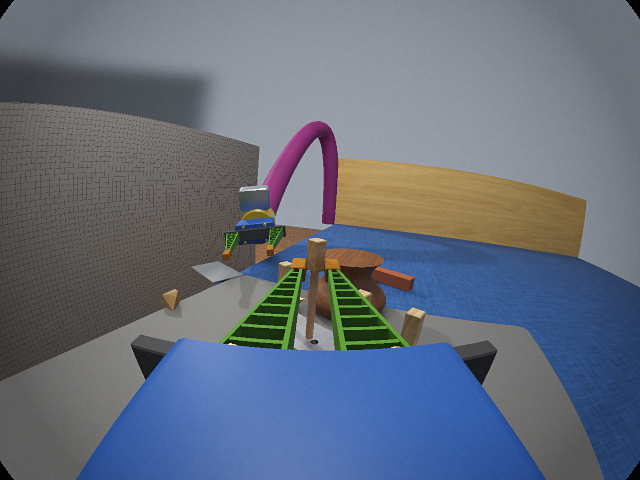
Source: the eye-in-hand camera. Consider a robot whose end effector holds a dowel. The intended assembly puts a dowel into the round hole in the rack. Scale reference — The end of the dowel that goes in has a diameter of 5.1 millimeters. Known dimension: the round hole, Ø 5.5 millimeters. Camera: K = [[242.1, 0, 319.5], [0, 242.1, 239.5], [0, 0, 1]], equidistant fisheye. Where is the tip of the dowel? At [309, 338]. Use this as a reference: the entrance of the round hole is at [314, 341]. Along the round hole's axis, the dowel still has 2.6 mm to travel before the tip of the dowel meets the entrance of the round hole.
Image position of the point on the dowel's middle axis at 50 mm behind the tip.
[315, 267]

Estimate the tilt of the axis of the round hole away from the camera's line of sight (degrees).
54 degrees

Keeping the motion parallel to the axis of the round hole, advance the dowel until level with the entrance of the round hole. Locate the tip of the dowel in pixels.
[308, 341]

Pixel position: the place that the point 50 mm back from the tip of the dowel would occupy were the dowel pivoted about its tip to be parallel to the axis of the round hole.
[313, 267]

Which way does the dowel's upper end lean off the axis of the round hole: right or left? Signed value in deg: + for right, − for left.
1

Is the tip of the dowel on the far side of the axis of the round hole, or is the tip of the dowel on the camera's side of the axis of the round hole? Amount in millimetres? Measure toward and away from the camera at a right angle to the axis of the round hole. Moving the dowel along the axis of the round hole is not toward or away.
Far side, 0.5 mm

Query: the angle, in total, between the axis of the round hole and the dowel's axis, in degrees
2 degrees
